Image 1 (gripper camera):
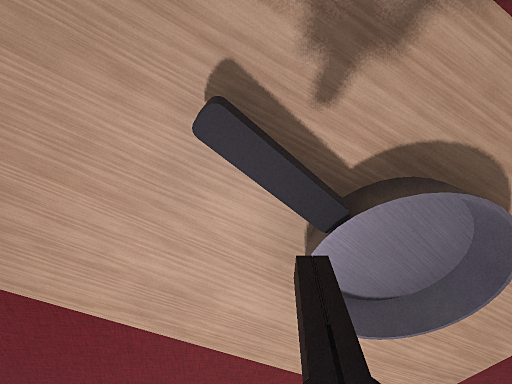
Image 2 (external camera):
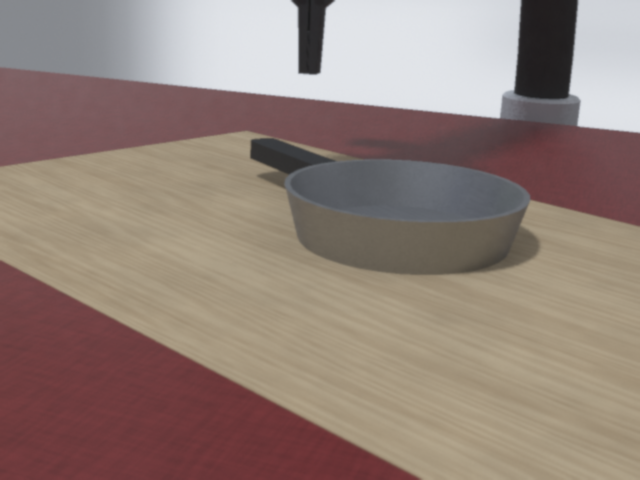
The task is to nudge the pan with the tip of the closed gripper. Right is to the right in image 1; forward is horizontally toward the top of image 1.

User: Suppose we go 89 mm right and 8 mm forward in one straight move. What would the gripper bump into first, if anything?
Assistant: Nothing
